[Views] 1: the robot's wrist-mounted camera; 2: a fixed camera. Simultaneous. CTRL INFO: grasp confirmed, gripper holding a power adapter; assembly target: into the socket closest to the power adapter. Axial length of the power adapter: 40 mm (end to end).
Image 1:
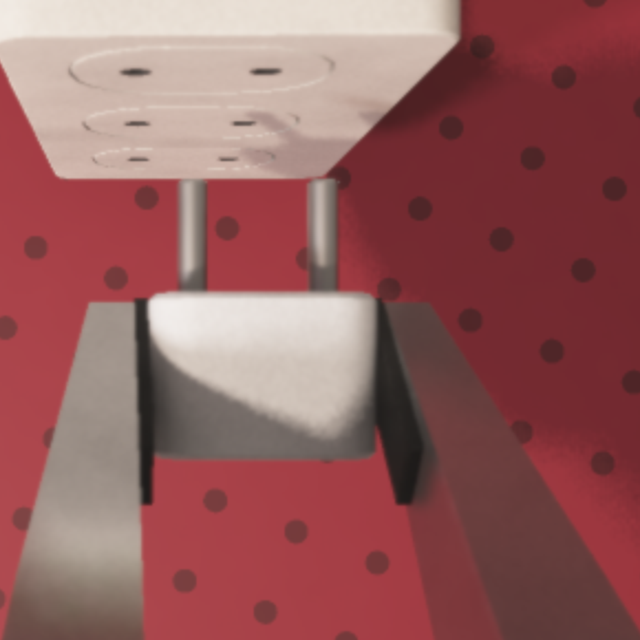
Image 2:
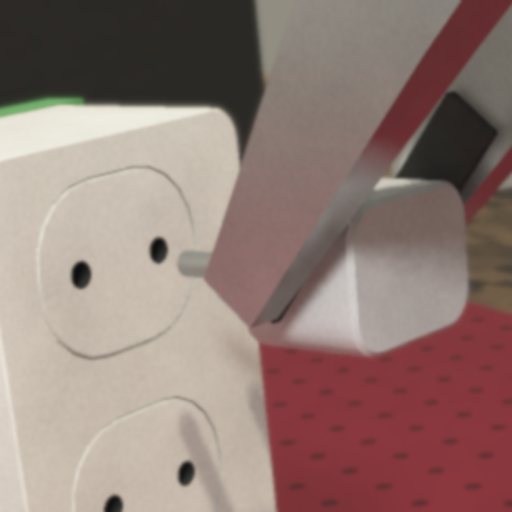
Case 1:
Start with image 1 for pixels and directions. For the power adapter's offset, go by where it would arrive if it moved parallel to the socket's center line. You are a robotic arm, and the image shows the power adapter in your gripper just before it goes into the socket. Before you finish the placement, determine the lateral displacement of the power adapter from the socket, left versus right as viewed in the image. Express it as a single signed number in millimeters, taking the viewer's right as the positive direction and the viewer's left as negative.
+8 mm
